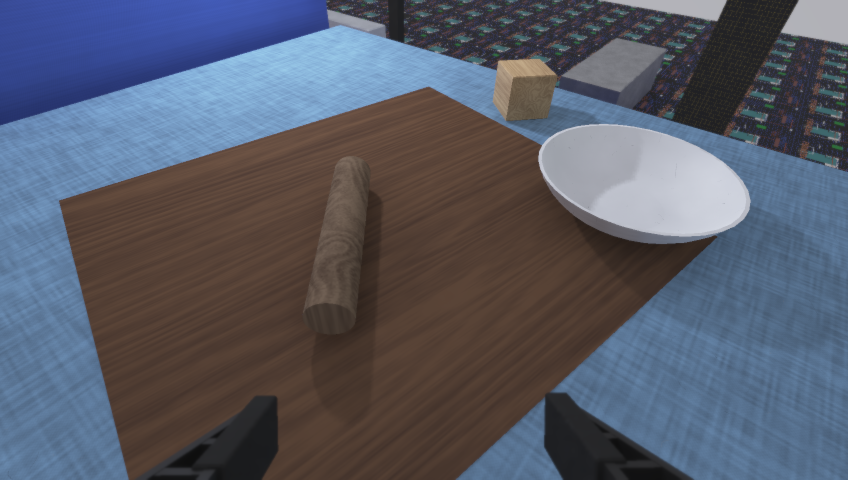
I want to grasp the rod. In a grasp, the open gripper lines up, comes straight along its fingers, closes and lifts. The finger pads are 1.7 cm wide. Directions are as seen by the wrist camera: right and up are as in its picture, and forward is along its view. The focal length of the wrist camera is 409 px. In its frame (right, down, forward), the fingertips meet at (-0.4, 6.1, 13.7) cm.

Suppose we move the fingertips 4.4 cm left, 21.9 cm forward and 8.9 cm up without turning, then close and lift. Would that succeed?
Yes

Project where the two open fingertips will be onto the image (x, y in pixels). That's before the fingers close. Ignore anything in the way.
(317, 207) and (419, 207)

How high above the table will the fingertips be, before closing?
1.5 cm

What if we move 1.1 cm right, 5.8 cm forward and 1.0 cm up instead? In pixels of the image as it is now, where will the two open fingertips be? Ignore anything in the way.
(345, 348) and (531, 347)

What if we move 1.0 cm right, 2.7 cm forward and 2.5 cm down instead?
(327, 456) and (548, 452)
